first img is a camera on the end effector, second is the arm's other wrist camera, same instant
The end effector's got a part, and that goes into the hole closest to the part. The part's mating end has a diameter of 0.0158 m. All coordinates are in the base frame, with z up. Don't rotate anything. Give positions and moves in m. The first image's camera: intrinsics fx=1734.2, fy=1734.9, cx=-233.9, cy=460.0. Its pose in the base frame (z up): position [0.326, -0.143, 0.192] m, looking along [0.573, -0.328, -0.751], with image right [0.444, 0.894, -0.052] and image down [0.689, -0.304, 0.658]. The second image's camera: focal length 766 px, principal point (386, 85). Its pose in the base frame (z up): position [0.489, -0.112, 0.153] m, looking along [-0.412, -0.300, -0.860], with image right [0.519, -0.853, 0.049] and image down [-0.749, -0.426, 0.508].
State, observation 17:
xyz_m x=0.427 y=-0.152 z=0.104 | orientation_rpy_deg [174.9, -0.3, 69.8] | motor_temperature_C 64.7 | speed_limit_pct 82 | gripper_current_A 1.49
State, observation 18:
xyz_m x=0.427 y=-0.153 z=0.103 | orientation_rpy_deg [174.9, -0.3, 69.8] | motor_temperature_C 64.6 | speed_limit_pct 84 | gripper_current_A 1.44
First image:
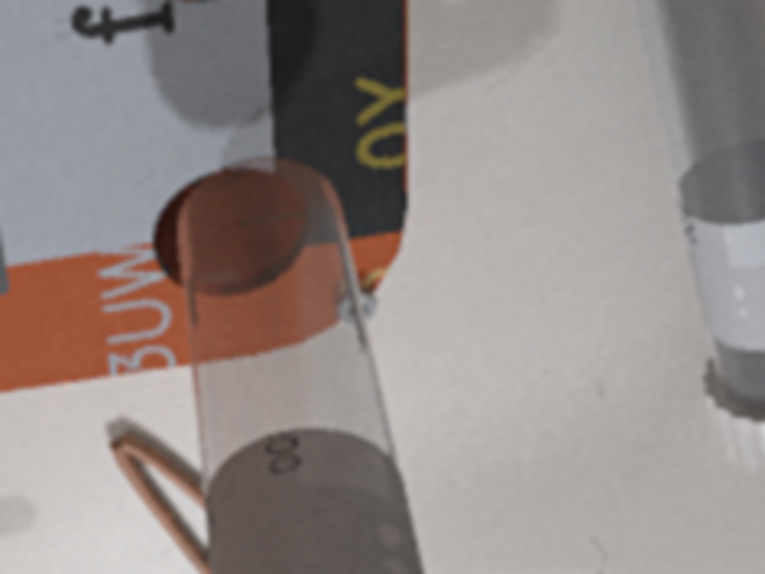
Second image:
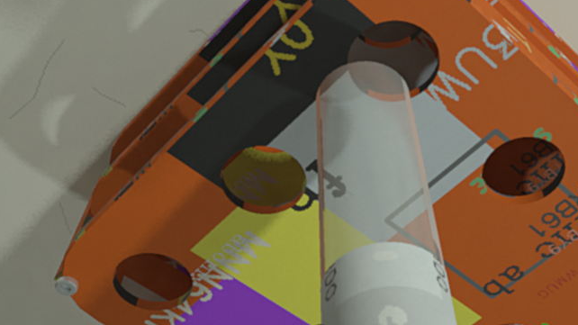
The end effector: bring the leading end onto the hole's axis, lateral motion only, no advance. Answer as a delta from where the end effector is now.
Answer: x=0.005 y=-0.003 z=0.000

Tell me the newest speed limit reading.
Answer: 84%

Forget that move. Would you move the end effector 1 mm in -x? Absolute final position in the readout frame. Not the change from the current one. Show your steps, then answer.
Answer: Now at x=0.427 y=-0.153 z=0.103
Move by x=-0.001 y=0.000 z=0.000
x: 0.427 - 0.001 = 0.426
y: -0.153 + 0.000 = -0.153
z: 0.103 + 0.000 = 0.103
So: x=0.426 y=-0.153 z=0.103

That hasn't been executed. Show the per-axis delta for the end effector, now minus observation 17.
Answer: x=0.000 y=-0.001 z=-0.001

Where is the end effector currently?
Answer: x=0.427 y=-0.153 z=0.103
